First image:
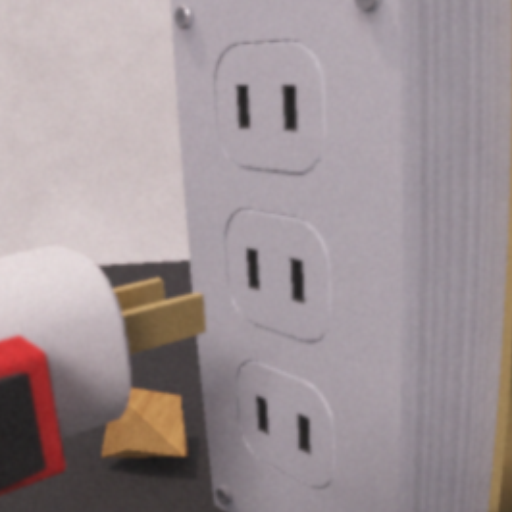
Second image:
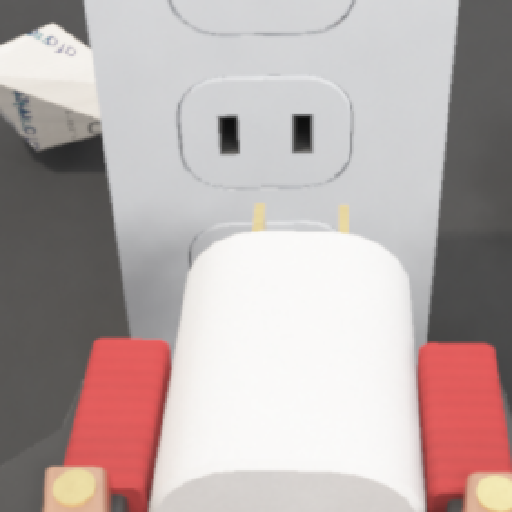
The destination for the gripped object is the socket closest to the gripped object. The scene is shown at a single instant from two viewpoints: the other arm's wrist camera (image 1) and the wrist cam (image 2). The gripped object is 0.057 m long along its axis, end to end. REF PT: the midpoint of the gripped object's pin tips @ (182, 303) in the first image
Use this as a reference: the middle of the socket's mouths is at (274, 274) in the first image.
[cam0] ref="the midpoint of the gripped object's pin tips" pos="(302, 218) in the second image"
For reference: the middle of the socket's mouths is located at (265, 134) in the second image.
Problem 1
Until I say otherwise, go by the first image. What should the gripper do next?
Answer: Tilt the gripped object's rear end 2° down in the image and 3° towards the camera, pivoting on its tip. Shift the gripped object 0.006 m away from the camera. Then slide it straight in.
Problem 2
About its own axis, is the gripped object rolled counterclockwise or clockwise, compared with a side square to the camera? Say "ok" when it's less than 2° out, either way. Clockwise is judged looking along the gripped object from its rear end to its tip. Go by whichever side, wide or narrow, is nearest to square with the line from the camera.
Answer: Clockwise
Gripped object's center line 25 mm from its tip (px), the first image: (42, 342)
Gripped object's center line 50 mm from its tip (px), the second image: (289, 487)
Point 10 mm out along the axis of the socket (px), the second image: (266, 170)
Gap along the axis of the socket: 0.025 m
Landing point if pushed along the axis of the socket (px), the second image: (297, 125)
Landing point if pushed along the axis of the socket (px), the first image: (293, 270)
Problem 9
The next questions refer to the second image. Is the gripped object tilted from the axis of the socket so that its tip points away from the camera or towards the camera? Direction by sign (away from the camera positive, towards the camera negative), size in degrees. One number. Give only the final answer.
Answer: 1
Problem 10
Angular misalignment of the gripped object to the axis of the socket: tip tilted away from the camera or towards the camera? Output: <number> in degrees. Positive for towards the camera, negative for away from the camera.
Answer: -1
